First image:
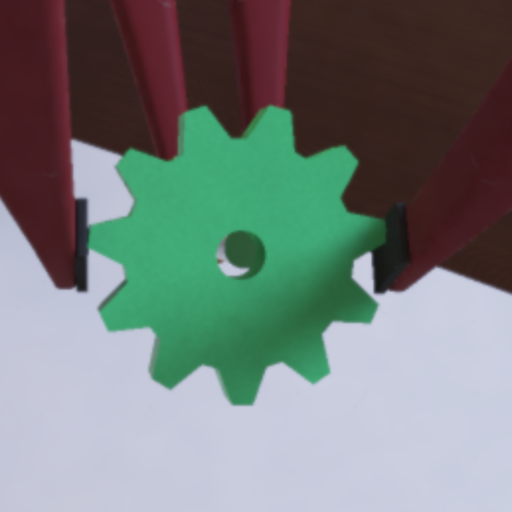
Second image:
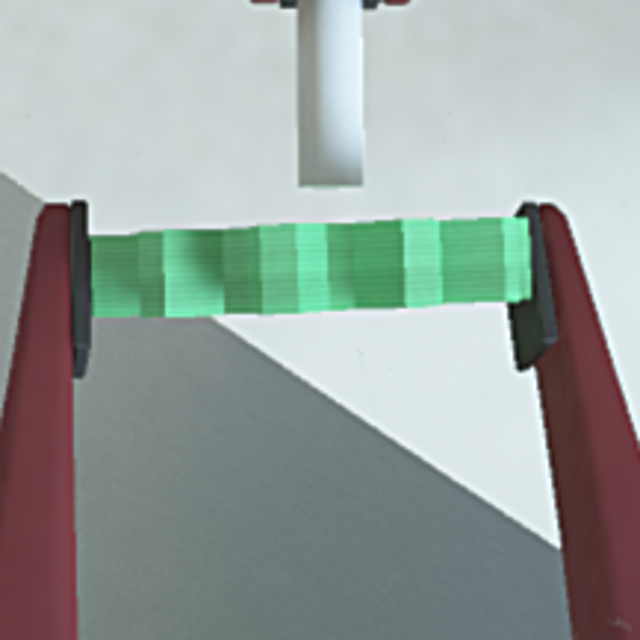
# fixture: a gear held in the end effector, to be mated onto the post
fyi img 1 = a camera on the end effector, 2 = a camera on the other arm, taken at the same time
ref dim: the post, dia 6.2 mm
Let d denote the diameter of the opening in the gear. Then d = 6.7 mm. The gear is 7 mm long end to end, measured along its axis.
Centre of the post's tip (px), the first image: (245, 247)
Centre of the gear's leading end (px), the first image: (232, 252)
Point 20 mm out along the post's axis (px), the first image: (266, 255)
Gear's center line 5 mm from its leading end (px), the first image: (238, 254)
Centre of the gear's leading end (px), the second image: (306, 229)
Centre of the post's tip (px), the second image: (330, 186)
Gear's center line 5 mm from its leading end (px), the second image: (308, 283)
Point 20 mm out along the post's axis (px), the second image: (331, 401)
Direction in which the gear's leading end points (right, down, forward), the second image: [-0.03, -0.99, 0.15]
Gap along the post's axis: 0.0040 m
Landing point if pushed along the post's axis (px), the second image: (305, 186)
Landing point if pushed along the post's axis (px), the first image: (229, 251)
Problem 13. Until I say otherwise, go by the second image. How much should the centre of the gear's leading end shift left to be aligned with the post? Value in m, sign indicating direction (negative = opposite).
-0.0023
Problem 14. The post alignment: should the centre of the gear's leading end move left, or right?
Right
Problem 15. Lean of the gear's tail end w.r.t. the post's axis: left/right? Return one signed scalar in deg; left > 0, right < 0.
-2
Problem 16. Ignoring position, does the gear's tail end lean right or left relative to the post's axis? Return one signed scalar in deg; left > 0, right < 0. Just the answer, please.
-2
